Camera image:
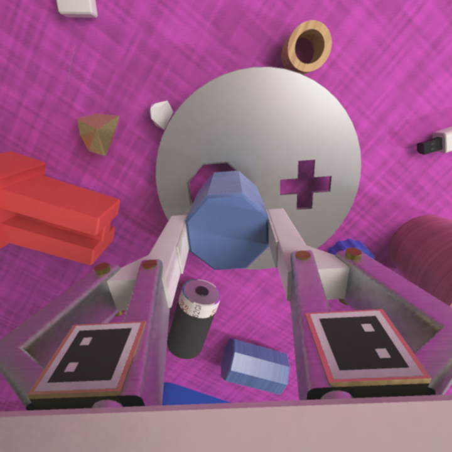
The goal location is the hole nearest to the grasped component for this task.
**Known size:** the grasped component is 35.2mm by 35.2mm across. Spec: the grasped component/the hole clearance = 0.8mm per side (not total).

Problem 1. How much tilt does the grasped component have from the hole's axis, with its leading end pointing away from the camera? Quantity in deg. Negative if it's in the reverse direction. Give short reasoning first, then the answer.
If it were straight, the grasped component would be seen about 19° from end-on
It's seen about 16° from end-on
Its tail end leans 19 - 16 = 3° nearer to the camera, so its leading end points further from the camera
So: 3
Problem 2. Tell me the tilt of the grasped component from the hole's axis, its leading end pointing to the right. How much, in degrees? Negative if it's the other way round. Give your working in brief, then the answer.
Leading end at (228,199)
50 mm back along its center line: (227,229)
If it were straight, that would be at (228,235)
The difference has a component of 1.1 px to the left
At about 2.23 px/mm, that's 1.1 / 2.23 = 0.5 mm
Its tail end leans asin(0.5 / 50) = 1° that way, so its leading end points to the right
So: 1
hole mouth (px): (217,191)
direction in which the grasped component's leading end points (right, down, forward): [0.01, -0.36, 0.93]
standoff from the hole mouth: 12.8 mm
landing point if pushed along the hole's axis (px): (228,193)
